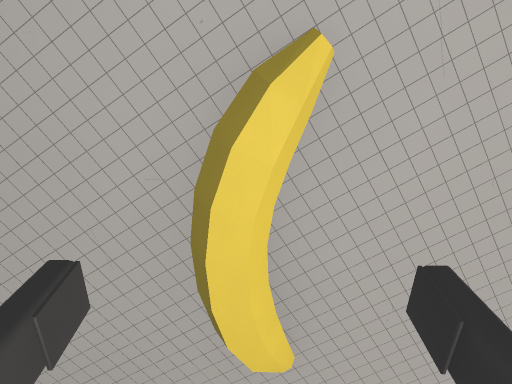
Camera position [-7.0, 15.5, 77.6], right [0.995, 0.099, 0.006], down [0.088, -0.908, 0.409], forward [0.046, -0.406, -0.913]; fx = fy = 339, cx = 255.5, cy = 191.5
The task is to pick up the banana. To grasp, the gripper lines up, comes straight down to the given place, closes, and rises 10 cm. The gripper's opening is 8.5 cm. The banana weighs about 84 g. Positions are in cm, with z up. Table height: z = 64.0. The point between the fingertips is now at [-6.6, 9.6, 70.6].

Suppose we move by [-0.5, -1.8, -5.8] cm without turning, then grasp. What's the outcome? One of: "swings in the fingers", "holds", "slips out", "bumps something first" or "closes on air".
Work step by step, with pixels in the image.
Open fingertips: [138, 229] and [332, 232]
Their height above the table: 0.8 cm
Way in: clear.
The fingers overlap it by 2.0 cm from their tips.
Width at the pads: 3.3 cm
Once gripped, the pads press on it head-on.
Weight: about 84 g
Center of mass: [246, 243], 0.8 cm horizontally from the middle of where it's gripped
The pads can hold that.
Answer: holds
